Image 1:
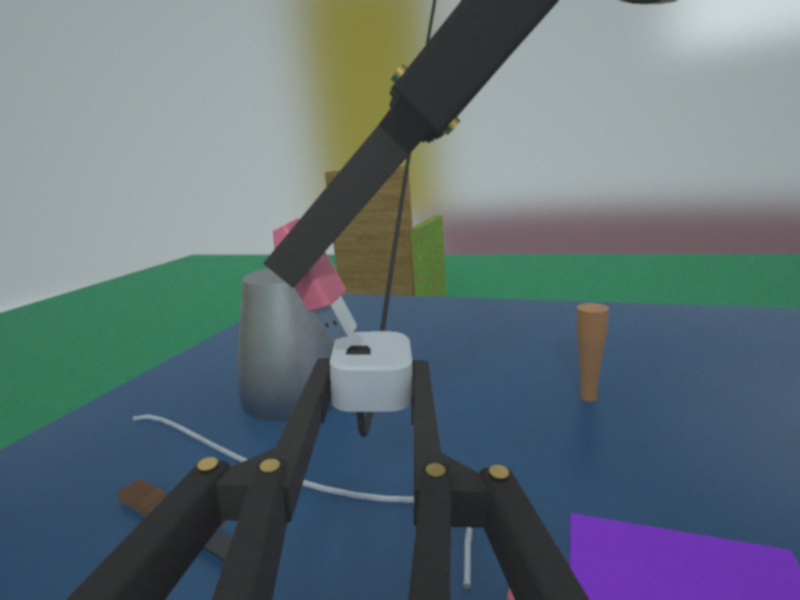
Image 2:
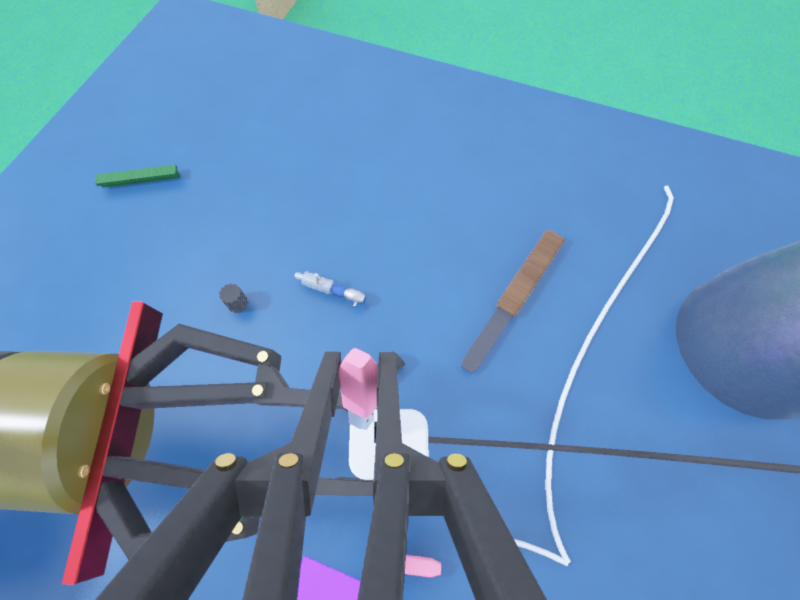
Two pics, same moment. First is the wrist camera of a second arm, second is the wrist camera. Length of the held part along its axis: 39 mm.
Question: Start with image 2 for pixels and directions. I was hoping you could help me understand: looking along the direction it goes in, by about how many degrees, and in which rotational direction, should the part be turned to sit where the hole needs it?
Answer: 31° counterclockwise
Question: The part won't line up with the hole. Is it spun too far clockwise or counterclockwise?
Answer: It's spun 31° too far clockwise.
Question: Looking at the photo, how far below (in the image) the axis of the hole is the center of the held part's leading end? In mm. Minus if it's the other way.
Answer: -3.8
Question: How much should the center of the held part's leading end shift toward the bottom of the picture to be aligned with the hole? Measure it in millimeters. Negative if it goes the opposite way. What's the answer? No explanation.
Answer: 3.8
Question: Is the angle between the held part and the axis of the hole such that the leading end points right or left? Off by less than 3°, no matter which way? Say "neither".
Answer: neither
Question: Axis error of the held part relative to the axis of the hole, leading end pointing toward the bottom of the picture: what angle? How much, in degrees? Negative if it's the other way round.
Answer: 26
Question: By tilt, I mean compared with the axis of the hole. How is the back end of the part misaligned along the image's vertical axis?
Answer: Tilted up
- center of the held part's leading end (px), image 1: [345, 333]
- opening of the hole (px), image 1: [358, 349]
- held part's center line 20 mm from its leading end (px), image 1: [315, 279]
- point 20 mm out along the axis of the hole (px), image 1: [357, 294]
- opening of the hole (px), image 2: [383, 432]
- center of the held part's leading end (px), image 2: [362, 420]
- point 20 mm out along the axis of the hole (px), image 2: [380, 428]
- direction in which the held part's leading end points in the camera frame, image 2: [-0.01, 0.72, 0.70]
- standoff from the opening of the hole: 9.3 mm
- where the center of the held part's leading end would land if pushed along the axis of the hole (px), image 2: [365, 422]
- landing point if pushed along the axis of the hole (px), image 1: [346, 359]
